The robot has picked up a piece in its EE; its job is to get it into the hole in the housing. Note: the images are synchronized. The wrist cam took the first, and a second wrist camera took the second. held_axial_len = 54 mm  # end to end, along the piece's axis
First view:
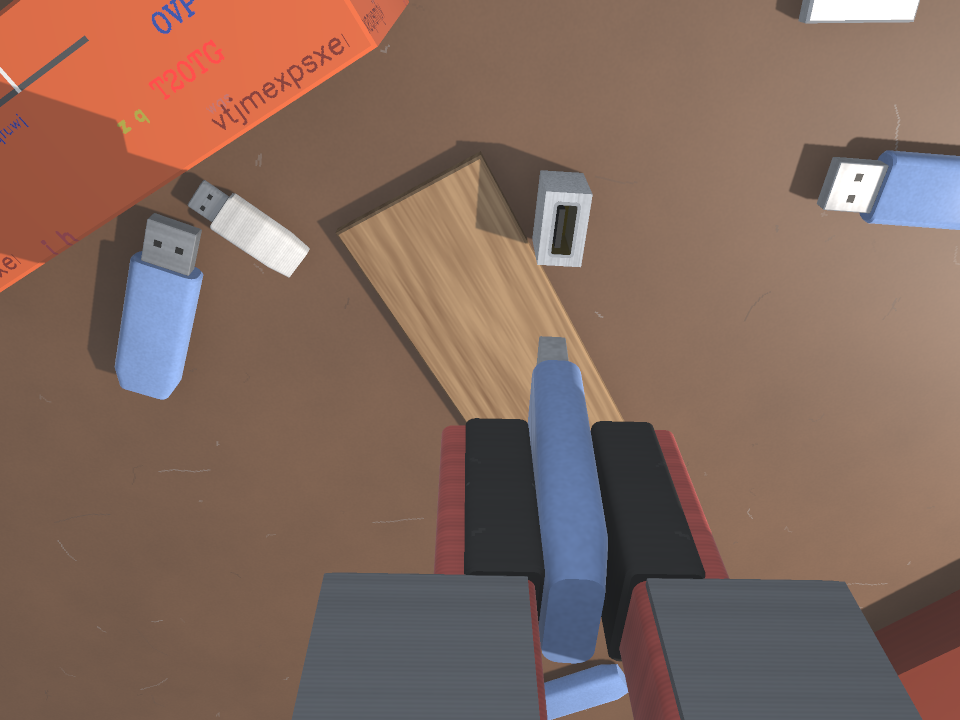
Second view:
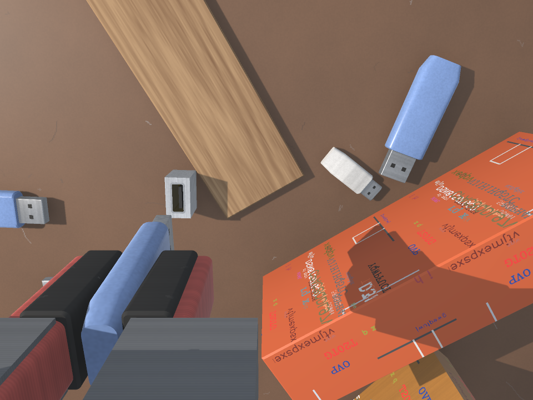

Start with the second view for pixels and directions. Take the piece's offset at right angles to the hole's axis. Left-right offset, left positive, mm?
-8 mm
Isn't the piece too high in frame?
Yes
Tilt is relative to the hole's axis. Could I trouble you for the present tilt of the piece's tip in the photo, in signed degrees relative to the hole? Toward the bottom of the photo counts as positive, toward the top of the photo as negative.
-2°
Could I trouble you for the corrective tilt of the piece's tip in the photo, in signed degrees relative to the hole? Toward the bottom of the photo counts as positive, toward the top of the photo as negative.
+2°
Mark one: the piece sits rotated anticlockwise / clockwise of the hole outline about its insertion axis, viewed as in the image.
anticlockwise
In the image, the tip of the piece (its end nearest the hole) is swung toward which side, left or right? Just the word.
left
